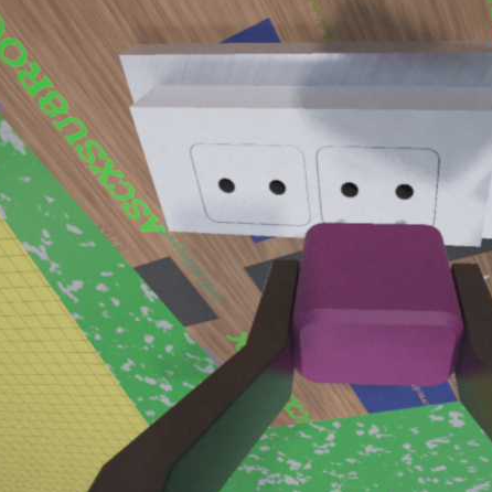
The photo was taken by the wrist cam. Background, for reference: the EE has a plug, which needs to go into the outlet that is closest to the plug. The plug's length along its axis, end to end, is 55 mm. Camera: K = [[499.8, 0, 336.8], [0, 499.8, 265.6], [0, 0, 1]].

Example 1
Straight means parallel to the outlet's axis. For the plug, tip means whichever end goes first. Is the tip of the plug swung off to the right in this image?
No.

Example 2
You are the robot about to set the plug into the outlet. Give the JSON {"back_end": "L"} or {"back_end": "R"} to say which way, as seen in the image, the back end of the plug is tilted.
{"back_end": "R"}

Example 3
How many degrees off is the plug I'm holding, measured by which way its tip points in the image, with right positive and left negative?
-7°

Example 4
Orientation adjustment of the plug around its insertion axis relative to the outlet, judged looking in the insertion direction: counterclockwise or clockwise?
counterclockwise

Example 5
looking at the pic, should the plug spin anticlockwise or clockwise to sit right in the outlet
anticlockwise

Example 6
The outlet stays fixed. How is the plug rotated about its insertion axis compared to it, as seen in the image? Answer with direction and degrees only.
clockwise 3 degrees

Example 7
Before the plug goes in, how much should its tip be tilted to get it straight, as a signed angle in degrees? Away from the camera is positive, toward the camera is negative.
-2°
